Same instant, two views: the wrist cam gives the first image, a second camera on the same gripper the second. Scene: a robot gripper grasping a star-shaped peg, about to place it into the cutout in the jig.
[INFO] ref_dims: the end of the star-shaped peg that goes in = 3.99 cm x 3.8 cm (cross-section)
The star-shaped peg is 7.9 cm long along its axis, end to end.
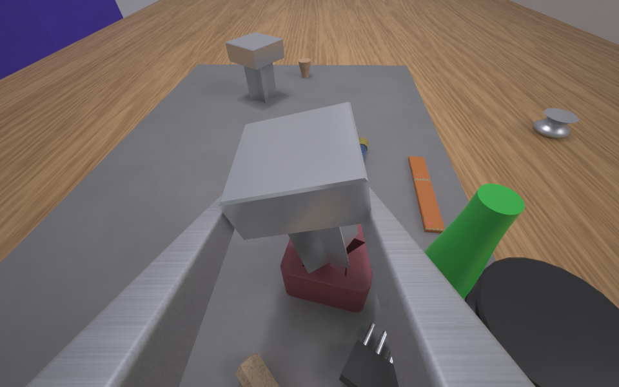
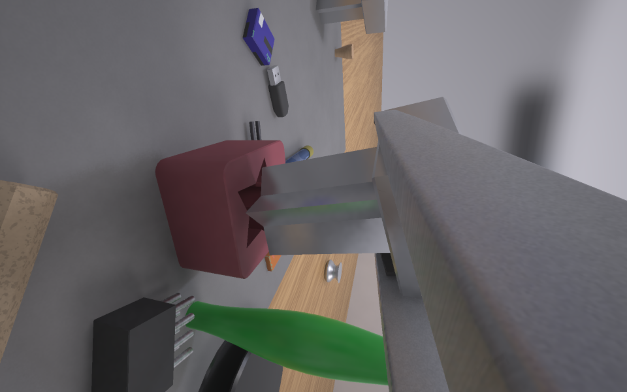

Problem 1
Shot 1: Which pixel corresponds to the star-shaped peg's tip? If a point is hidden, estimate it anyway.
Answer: (327, 245)

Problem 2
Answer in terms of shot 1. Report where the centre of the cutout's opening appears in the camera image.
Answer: (330, 244)

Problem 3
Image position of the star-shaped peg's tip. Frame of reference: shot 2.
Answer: (273, 210)

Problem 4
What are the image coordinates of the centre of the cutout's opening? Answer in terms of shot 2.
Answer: (262, 204)

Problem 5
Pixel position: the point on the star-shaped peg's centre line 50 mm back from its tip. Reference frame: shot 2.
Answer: (379, 199)

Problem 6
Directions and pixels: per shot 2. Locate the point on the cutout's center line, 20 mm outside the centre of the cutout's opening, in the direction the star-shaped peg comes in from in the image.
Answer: (299, 207)

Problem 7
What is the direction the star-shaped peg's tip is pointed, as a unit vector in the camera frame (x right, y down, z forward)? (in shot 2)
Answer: [-0.91, 0.12, 0.39]

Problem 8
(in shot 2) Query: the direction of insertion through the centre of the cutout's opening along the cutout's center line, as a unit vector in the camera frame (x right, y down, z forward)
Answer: [-0.95, -0.06, 0.29]

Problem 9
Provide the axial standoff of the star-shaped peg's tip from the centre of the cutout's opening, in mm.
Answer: 9.2 mm

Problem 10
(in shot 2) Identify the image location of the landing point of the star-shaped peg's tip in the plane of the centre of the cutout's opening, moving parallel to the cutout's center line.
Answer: (256, 208)

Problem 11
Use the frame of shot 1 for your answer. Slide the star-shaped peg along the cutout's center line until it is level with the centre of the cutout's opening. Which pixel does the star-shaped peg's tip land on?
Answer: (327, 253)

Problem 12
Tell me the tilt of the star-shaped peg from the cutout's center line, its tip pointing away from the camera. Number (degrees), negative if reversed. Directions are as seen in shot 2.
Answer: 7.5

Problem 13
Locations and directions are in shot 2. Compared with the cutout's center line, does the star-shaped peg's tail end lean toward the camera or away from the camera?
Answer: Toward

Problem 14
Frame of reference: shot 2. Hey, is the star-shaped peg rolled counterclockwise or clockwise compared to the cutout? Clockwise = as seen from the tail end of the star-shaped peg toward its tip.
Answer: Counterclockwise

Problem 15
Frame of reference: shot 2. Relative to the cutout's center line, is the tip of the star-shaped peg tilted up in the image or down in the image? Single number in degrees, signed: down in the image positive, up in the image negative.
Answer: 9.4

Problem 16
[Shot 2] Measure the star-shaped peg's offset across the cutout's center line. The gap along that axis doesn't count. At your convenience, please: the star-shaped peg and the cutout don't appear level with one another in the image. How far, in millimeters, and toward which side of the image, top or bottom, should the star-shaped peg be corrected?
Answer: Toward the top, 2.5 mm

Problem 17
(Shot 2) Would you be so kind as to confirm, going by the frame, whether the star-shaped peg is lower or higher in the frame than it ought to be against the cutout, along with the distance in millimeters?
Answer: Lower, 2.5 mm

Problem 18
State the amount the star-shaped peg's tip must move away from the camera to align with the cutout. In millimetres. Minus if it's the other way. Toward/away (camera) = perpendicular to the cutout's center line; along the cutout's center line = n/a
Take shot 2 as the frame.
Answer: 5.9
